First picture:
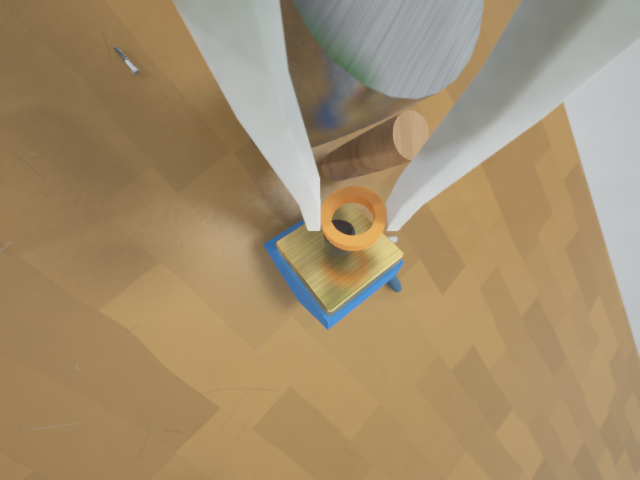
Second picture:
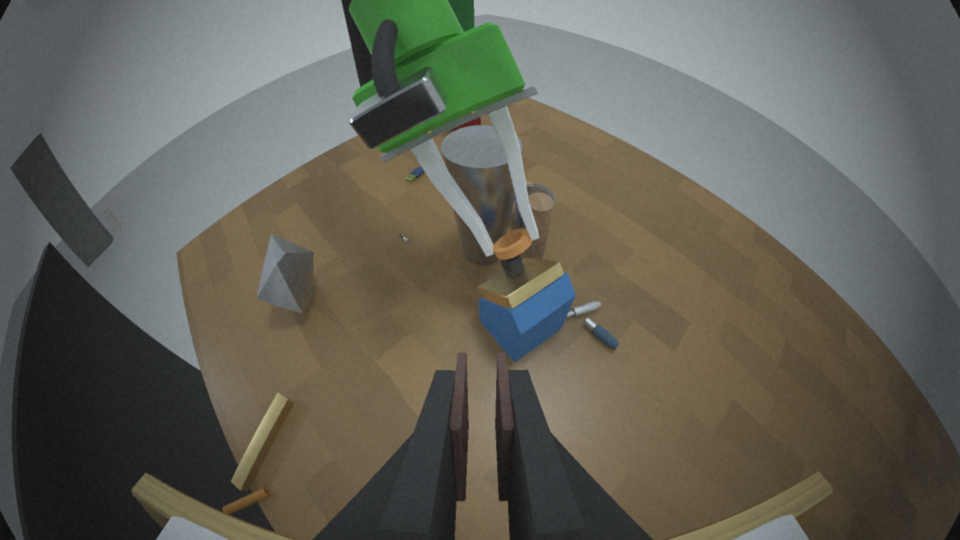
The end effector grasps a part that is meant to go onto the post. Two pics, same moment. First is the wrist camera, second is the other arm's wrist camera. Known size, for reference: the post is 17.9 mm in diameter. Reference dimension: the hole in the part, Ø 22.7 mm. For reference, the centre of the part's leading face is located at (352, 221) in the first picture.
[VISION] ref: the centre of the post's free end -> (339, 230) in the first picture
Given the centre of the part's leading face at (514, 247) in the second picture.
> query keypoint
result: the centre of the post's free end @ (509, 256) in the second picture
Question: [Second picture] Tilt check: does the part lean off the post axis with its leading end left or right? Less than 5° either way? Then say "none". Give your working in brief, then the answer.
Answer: Leading end at (514, 247)
10 mm back along its center line: (509, 238)
If it were straight, that would be at (510, 237)
The difference has a component of 1.4 px left
At about 1.19 px/mm, that's 1.4 / 1.19 = 1.2 mm
Its rear end leans asin(1.2 / 10) = 7° that way, so its leading end points right
So: right
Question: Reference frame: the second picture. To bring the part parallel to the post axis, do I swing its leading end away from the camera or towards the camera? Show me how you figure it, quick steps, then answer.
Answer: If it were straight, the part would be seen about 75° from end-on
It's seen about 66° from end-on
Its rear end leans 75 - 66 = 9° towards the camera, so its leading end points away from the camera
So: towards
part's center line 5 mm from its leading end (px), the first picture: (352, 217)
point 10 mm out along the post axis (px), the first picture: (340, 220)
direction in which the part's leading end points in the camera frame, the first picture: [0.10, 0.34, 0.93]
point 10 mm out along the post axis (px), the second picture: (504, 246)
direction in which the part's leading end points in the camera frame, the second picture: [0.49, 0.78, 0.39]
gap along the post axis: 5.1 mm
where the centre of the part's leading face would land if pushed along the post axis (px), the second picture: (516, 252)
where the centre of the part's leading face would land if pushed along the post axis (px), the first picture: (351, 226)
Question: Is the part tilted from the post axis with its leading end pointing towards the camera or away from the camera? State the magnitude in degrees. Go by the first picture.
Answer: 10° away
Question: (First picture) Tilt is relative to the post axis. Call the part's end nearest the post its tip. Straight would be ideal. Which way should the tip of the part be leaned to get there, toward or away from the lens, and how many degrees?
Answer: Toward the lens, 10°
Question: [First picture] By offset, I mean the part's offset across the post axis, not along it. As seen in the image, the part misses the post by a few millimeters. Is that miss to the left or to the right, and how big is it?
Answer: To the right, 6.4 mm
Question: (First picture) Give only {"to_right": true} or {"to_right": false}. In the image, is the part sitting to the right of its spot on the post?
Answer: {"to_right": true}
